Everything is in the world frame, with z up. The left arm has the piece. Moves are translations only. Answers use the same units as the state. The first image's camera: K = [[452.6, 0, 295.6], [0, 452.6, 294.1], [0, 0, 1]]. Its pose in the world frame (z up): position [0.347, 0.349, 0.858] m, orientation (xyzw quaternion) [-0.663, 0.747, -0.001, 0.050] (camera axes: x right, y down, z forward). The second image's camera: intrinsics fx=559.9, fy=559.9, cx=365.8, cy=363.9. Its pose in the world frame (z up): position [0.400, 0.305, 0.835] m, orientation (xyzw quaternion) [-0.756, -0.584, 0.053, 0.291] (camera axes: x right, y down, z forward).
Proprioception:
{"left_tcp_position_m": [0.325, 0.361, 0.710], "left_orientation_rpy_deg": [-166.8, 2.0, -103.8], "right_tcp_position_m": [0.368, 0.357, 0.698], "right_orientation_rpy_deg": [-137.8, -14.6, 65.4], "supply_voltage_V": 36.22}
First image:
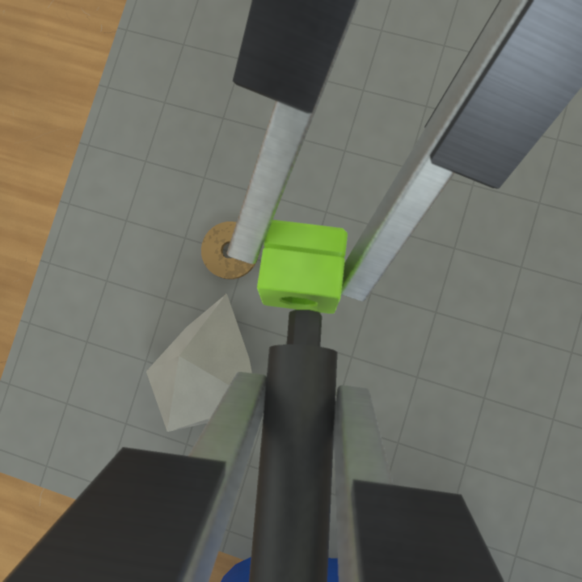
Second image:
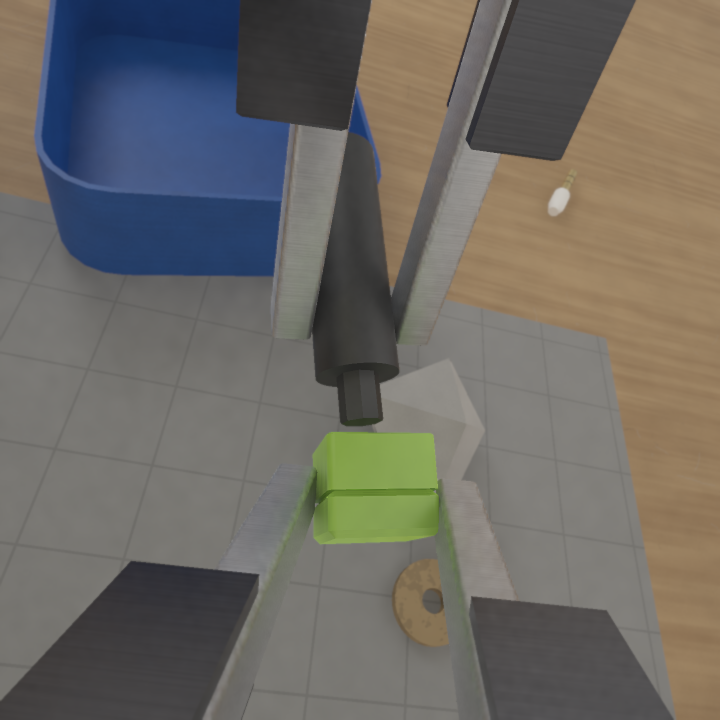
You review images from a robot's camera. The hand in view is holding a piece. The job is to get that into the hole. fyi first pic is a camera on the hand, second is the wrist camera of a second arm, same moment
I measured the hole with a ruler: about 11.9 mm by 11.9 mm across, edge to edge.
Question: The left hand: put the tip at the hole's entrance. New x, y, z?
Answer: [0.329, 0.363, 0.704]
